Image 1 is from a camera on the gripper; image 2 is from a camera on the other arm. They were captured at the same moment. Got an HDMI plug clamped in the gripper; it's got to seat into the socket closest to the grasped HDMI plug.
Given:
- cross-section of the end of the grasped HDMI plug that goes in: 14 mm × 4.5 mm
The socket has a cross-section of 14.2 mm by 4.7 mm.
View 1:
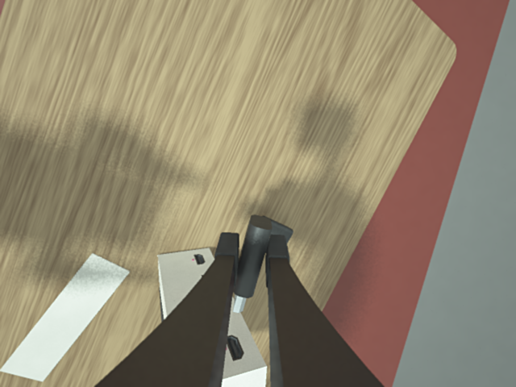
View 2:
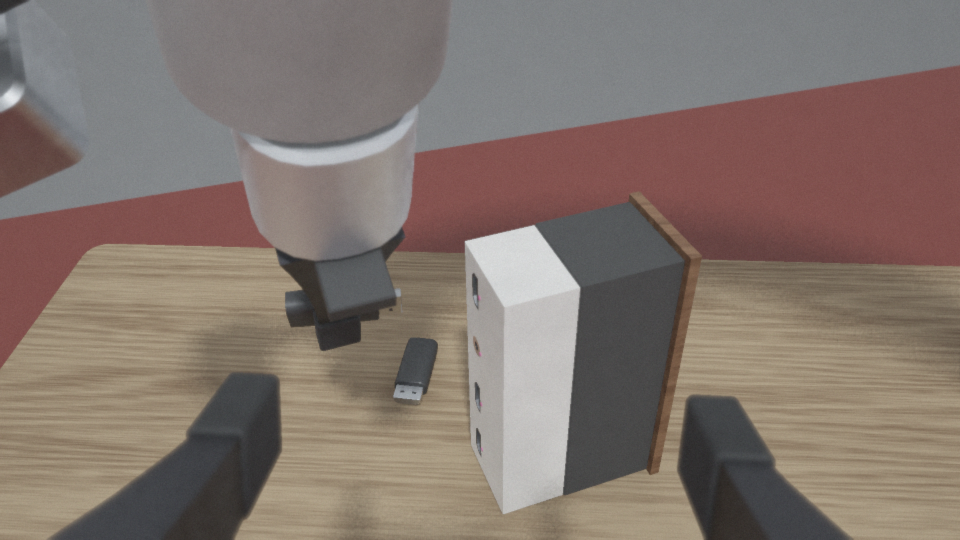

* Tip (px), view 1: (238,303)
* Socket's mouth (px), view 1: (234,346)
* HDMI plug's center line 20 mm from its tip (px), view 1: (248,266)
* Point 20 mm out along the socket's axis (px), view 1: (235,314)
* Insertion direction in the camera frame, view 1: [-0.04, 0.95, 0.30]
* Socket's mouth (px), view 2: (475,290)
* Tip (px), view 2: (401,299)
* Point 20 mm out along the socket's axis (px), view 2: (426,302)
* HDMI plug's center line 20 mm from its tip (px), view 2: (348,304)
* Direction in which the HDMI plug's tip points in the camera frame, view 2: [0.99, -0.09, 0.10]
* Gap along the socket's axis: 30 mm
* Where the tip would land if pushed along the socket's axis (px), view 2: (475,281)
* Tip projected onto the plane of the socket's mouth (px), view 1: (236,353)
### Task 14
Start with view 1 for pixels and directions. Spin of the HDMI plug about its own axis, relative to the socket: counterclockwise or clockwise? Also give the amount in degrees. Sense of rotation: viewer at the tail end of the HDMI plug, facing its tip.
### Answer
22° clockwise
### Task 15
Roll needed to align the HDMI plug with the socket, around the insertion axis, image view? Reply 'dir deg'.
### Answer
ccw 22
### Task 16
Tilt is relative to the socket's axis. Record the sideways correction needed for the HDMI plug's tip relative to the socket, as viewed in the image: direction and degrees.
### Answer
Right, 12°
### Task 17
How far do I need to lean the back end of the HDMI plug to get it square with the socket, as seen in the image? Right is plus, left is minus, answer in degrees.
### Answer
-12°
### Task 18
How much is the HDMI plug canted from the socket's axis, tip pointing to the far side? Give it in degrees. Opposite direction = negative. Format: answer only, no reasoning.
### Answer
-4
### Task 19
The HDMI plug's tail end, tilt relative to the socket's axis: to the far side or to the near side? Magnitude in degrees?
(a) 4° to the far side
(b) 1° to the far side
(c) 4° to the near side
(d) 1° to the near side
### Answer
a
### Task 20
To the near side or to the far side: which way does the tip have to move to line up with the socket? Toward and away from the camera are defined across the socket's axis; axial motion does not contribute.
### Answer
Far side
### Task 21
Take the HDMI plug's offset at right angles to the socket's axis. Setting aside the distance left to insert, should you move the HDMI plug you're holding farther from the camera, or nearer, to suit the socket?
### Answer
Farther
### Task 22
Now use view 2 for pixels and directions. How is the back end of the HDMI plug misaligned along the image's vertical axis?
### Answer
Tilted up
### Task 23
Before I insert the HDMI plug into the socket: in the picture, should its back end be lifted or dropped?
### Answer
Dropped
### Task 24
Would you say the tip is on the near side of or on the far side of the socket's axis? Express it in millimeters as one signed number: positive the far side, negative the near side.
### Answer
-3
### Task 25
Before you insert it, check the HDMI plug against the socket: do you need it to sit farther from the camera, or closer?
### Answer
Farther
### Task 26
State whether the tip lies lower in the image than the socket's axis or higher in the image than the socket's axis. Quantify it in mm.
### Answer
3 mm higher
